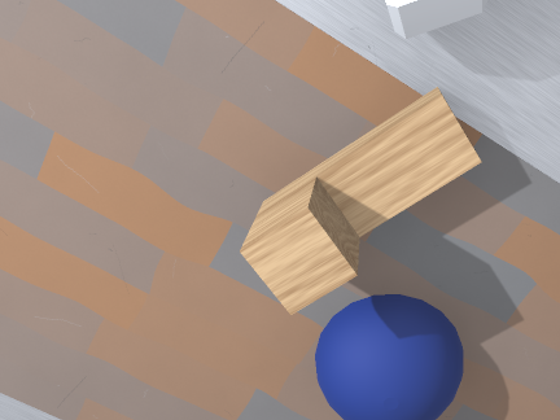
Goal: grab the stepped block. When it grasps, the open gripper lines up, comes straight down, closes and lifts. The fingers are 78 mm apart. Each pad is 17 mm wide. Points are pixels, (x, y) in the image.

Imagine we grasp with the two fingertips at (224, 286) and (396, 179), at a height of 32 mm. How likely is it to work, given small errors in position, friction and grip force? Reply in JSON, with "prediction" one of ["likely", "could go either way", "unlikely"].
{"prediction": "likely"}
